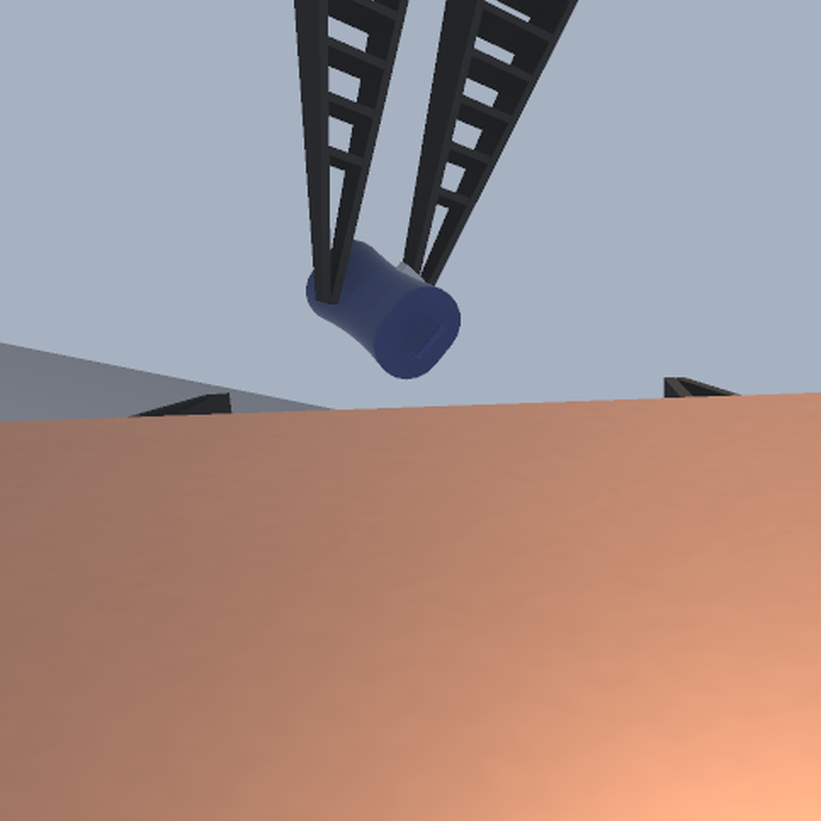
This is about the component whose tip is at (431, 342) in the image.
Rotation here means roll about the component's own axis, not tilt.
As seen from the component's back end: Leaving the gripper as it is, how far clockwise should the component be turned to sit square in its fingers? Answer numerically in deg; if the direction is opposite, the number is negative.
23

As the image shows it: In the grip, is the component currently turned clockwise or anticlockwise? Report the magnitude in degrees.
23° clockwise

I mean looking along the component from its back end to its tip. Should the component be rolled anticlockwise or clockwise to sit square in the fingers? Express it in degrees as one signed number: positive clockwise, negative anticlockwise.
23
